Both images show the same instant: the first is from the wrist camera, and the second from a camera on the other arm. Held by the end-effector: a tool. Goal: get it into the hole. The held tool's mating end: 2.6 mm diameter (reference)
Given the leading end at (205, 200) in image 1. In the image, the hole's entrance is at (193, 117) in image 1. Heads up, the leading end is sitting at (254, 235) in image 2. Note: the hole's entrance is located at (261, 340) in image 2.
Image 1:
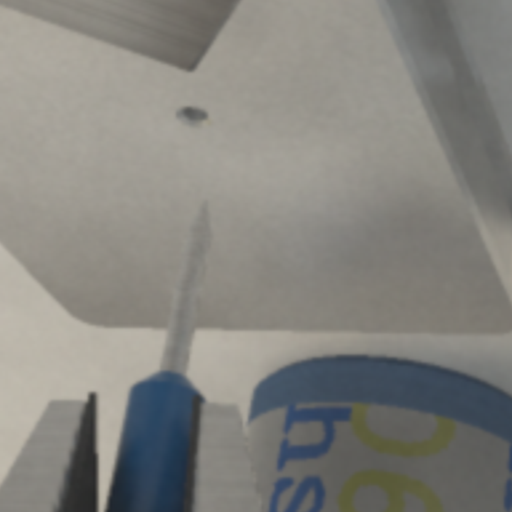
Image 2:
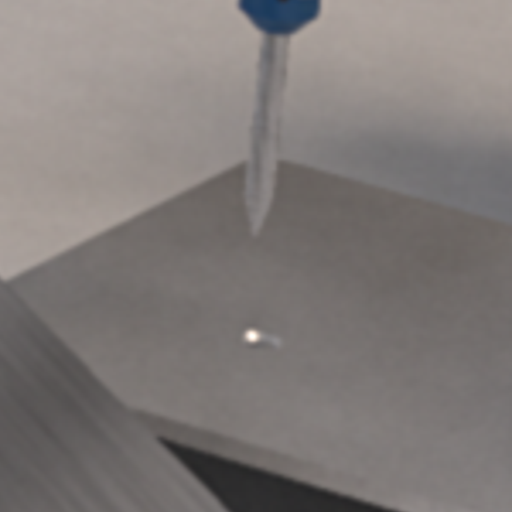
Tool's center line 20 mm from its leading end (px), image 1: (171, 380)
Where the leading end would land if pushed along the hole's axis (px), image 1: (222, 123)
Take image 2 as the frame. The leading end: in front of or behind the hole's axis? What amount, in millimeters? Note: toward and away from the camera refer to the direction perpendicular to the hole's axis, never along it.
2.3 mm behind
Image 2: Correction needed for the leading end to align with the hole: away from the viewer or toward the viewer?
Toward
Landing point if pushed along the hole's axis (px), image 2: (240, 328)
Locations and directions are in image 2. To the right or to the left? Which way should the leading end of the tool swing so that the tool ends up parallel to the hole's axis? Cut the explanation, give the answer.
Left
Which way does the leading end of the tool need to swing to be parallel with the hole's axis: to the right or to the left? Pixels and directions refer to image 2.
Left
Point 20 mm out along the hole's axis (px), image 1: (154, 288)
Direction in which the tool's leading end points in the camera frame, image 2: [-0.15, 0.93, 0.32]
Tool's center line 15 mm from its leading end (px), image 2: (270, 80)
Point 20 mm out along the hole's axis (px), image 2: (292, 137)
